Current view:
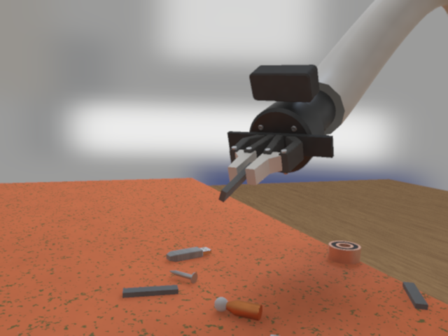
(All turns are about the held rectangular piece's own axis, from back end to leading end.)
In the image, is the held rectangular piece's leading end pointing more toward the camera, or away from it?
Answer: Toward

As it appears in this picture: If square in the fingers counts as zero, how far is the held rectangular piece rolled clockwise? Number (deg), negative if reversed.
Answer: 26
